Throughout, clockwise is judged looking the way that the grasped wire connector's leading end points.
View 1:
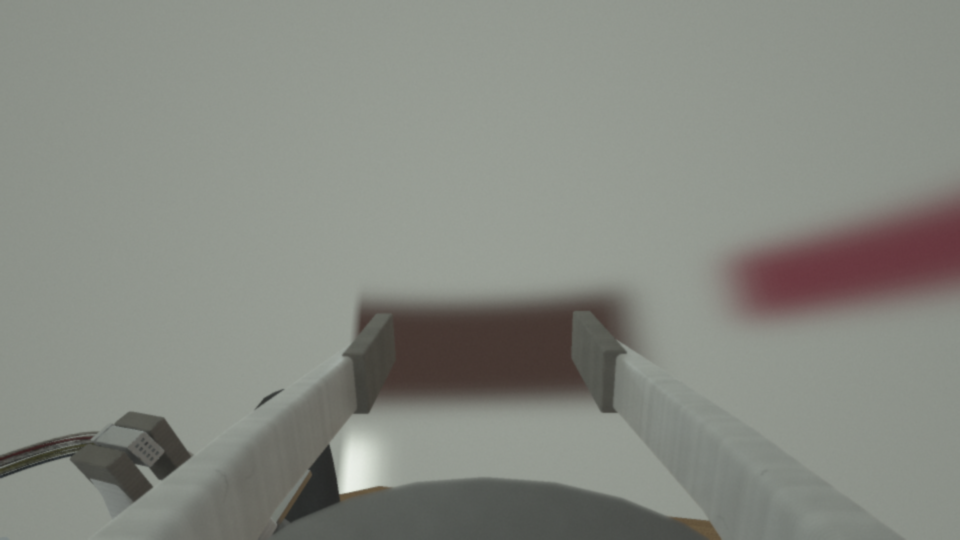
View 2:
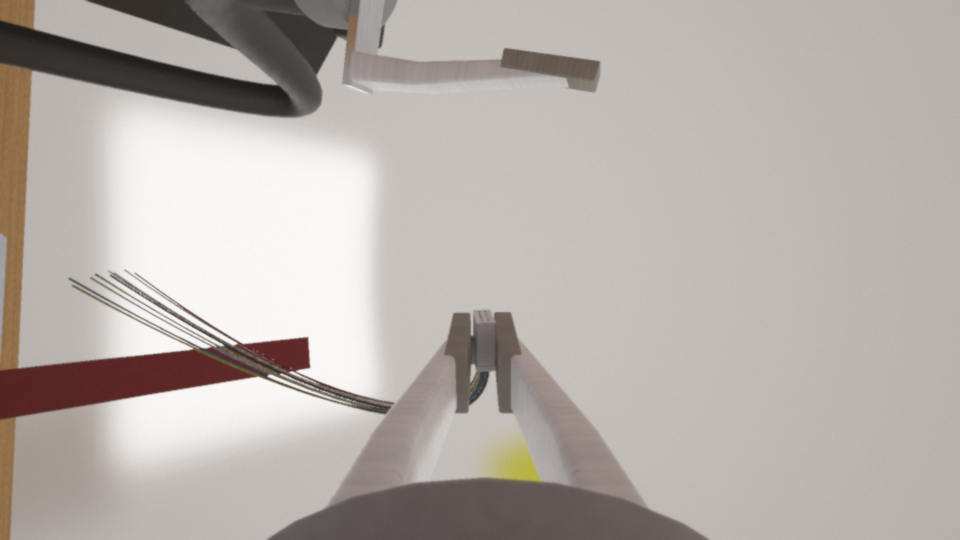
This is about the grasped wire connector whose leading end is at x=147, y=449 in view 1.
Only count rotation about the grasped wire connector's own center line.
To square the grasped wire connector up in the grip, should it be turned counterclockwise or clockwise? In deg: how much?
Counterclockwise, 6°
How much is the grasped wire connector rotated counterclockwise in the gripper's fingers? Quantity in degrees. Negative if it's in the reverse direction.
-6
